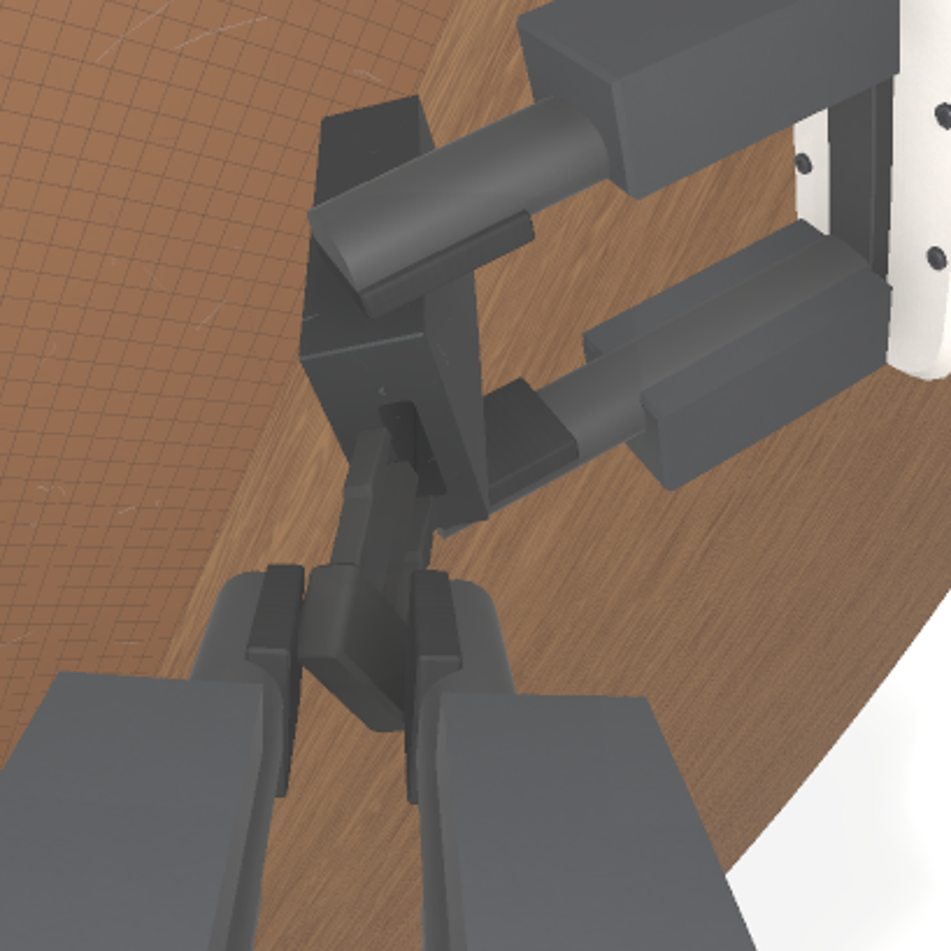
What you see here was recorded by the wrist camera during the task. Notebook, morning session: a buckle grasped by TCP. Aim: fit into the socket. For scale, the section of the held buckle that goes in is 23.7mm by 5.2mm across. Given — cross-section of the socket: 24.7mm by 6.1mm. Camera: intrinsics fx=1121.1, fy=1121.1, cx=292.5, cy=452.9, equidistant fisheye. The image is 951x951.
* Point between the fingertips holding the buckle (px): (355, 633)

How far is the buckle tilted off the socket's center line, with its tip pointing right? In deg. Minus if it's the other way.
8

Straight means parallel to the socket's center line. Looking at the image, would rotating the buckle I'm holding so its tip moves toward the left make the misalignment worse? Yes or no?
No
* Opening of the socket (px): (414, 452)
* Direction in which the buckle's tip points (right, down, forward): [0.21, -0.80, 0.56]
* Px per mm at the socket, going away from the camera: 3.9
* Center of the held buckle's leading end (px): (399, 468)

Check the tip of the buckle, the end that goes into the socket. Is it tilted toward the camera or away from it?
Toward the camera

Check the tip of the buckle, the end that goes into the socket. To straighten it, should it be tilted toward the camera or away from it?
Away from it
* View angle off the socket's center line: 49°
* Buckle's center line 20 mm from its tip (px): (379, 572)

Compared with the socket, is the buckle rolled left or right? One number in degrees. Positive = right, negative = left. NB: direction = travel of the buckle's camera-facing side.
-9

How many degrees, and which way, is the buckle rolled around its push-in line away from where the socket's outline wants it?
9° counterclockwise.
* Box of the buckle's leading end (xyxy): [357, 427, 438, 506]

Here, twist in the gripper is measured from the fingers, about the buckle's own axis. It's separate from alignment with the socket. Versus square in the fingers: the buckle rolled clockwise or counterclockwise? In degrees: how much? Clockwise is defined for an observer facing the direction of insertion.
28° counterclockwise
